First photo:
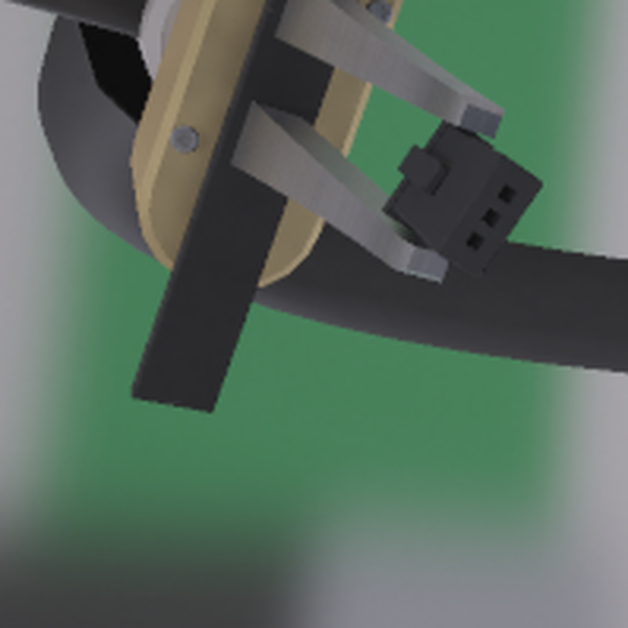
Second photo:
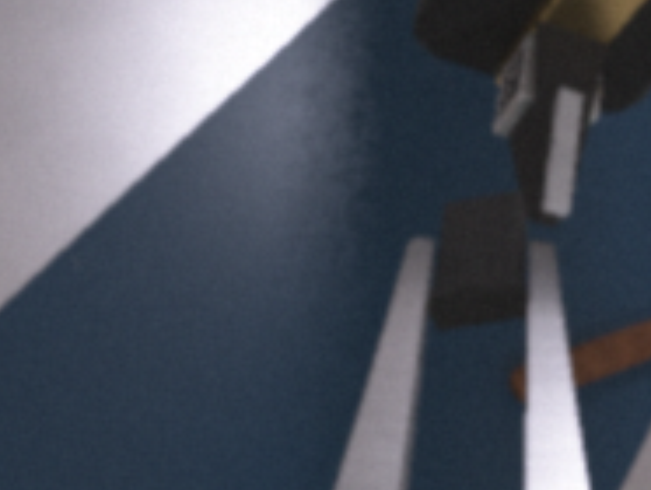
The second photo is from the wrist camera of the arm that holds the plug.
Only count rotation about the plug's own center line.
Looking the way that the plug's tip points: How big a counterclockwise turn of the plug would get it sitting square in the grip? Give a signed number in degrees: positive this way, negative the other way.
-15
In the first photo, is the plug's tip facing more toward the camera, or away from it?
Toward
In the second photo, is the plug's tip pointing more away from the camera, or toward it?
Away
